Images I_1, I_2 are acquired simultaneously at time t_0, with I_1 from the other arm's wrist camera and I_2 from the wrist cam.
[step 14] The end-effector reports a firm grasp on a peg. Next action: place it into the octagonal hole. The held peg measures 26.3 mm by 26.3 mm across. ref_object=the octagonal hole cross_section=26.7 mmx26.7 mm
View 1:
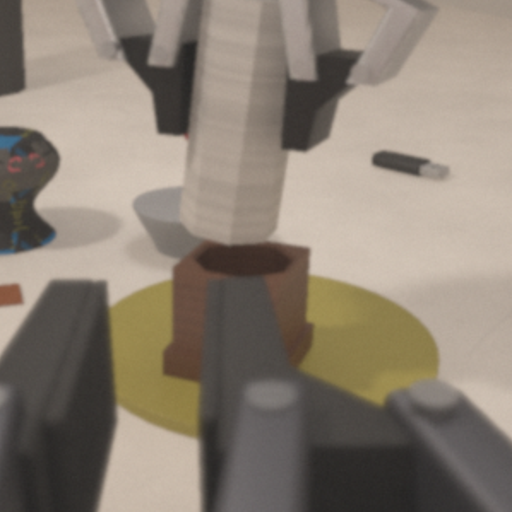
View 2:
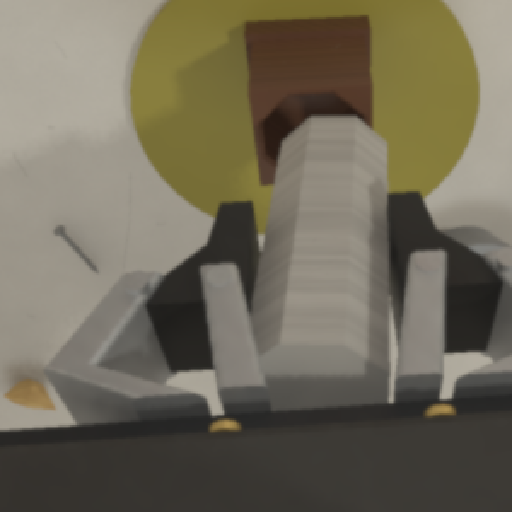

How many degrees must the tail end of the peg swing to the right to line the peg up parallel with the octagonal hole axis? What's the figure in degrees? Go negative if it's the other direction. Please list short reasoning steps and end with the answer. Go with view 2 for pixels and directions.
Tip at [335, 159]
50 mm back along its center line: [321, 316]
If it were straight, that would be at [349, 317]
The difference has a component of 27.2 px to the left
At about 5.06 px/mm, that's 27.2 / 5.06 = 5.4 mm
Its tail end leans asin(5.4 / 50) = 6° that way, so its tip points to the right
So: 6
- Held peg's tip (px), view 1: [228, 224]
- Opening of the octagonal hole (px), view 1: [243, 257]
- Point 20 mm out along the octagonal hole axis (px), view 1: [246, 191]
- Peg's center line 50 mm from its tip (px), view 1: [251, 54]
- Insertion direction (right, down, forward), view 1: [-0.03, 0.94, 0.33]
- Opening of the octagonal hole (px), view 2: [313, 138]
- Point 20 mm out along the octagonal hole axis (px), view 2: [316, 187]
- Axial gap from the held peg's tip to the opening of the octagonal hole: 9.3 mm
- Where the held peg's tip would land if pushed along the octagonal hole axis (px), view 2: [333, 137]
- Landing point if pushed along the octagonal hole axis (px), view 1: [227, 254]
